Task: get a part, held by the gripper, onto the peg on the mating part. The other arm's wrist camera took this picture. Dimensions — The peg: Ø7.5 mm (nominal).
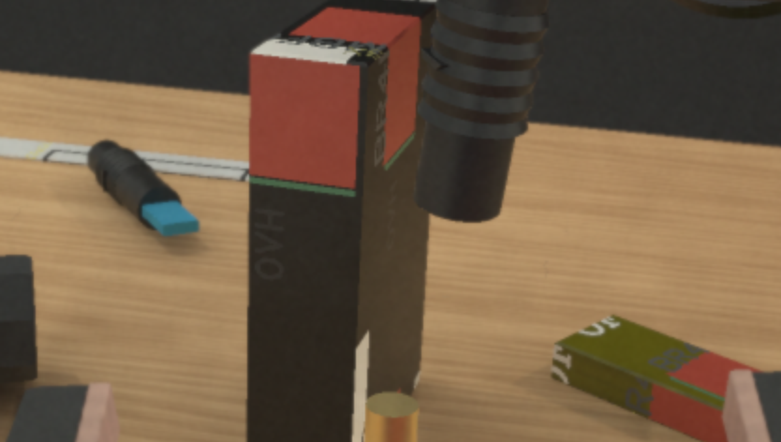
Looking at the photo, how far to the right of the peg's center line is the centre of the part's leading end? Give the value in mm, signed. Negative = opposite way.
7.2
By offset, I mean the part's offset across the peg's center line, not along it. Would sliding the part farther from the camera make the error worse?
Yes
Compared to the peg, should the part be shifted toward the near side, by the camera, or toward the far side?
Toward the near side, 4.9 mm.
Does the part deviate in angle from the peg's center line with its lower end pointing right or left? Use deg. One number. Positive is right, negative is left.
-6
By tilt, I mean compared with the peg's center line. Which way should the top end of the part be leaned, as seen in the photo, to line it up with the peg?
Left
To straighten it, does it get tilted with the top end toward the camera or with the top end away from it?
Top away
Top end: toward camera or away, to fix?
away
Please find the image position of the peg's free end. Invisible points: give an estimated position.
(392, 404)
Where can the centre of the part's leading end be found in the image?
(456, 204)
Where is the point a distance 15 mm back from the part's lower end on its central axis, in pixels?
(475, 101)
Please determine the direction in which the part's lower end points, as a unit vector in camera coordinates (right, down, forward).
[-0.16, 0.89, 0.44]
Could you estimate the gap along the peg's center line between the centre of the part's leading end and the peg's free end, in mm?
28.8
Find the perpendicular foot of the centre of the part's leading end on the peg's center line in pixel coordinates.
(402, 214)
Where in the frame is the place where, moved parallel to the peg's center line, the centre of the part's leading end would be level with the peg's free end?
(443, 391)
